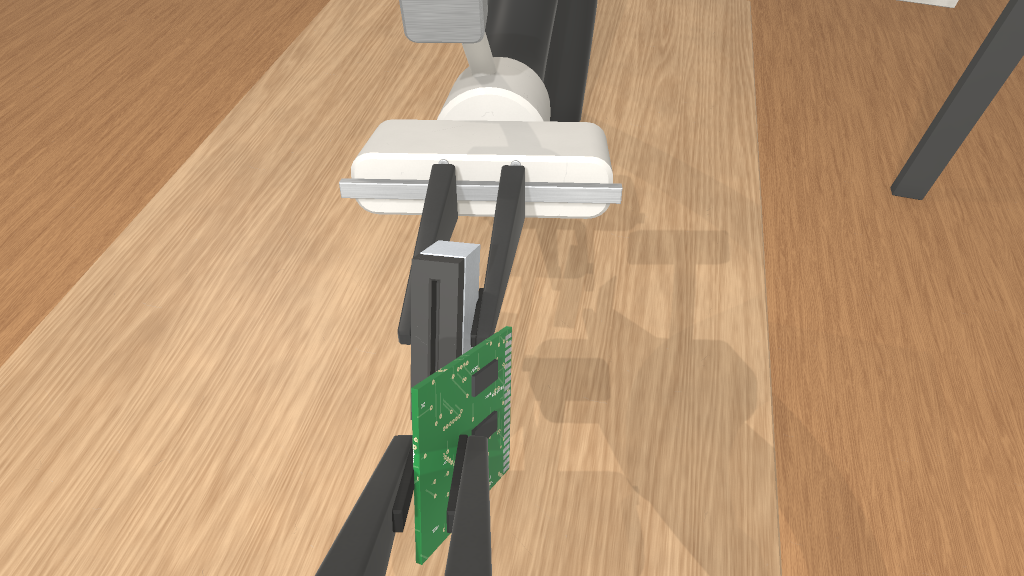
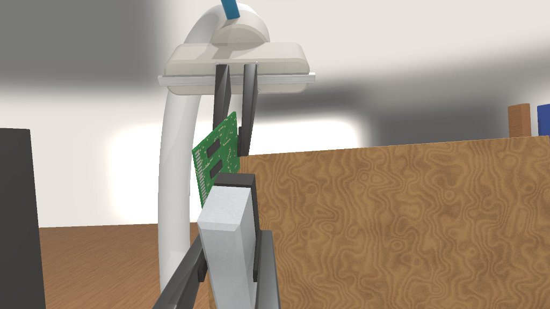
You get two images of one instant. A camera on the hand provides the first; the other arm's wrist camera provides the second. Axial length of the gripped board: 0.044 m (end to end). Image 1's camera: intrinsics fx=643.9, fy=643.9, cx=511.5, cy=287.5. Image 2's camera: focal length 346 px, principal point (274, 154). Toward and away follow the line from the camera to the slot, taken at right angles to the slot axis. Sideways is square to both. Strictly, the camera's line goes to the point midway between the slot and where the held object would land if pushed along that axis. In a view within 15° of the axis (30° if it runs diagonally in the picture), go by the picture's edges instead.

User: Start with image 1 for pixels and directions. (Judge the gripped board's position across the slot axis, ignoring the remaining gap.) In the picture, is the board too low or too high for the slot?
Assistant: It's too low in the picture.
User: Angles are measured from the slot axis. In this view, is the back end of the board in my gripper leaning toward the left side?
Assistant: Yes
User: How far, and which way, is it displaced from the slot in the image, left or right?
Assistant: 29.3 mm right
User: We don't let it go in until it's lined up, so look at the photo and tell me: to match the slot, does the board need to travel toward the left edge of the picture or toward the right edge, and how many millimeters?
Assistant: Toward the left edge, 29.3 mm
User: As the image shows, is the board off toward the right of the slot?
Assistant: Yes
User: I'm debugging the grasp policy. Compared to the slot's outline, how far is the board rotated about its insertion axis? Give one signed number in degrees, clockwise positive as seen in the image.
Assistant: -2°
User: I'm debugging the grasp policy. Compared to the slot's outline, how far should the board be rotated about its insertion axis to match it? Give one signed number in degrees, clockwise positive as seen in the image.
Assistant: 2°
